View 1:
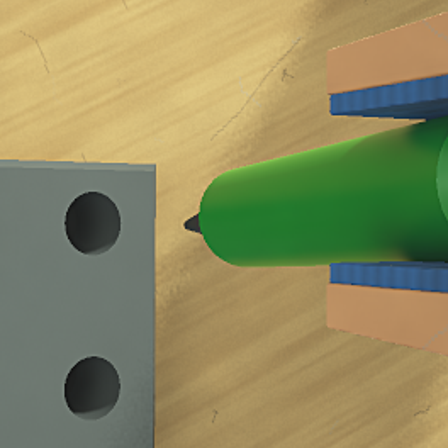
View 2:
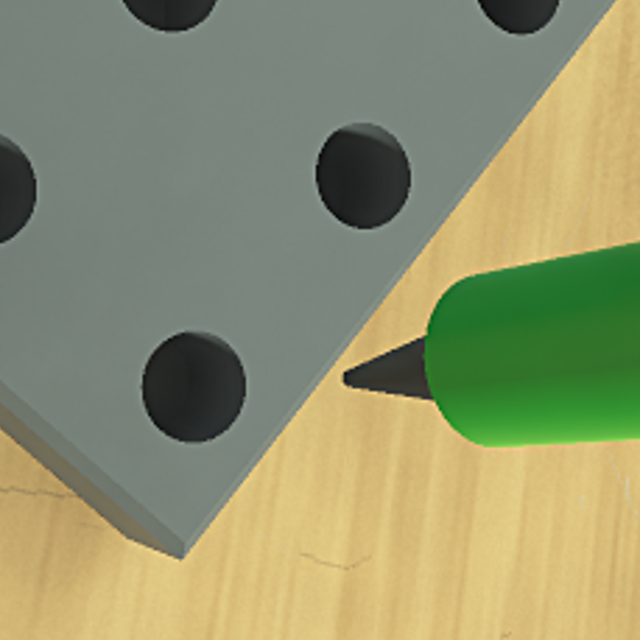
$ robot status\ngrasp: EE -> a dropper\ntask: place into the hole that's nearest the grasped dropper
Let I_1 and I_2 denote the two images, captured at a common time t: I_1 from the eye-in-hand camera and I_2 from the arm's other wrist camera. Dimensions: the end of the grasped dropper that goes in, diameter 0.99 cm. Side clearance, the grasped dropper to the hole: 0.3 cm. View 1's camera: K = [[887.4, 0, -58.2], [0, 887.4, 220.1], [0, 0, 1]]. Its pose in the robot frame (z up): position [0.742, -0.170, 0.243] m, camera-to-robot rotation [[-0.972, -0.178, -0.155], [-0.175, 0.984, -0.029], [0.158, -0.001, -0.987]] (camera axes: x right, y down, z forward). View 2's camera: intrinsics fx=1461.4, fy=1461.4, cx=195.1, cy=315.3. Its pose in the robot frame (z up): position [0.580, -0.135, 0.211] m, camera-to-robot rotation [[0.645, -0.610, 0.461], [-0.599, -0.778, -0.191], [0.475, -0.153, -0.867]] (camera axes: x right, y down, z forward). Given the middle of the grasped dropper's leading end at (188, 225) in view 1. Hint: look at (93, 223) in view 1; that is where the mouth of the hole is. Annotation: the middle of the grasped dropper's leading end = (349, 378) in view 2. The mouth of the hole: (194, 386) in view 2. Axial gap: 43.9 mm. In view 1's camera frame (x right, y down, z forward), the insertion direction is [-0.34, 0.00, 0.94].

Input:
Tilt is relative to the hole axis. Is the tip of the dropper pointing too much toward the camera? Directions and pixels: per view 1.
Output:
No
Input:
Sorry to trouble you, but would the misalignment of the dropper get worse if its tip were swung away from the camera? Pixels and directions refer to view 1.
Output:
Yes
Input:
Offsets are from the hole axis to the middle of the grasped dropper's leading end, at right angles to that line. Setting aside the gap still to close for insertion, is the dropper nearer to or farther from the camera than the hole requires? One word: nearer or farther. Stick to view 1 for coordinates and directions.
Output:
nearer
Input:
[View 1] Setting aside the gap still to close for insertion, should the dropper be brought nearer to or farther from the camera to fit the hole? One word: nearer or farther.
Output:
farther
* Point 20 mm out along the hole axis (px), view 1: (136, 223)
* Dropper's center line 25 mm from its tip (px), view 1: (249, 216)
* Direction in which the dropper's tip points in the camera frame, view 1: [-0.16, 0.06, 0.99]
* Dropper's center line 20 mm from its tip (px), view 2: (466, 363)
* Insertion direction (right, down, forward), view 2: [-0.37, 0.01, 0.93]
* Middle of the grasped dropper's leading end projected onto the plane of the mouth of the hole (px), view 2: (206, 369)
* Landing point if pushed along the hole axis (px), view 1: (82, 224)
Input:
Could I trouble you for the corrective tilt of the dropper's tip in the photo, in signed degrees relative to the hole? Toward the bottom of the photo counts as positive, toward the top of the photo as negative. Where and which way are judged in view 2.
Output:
-7°
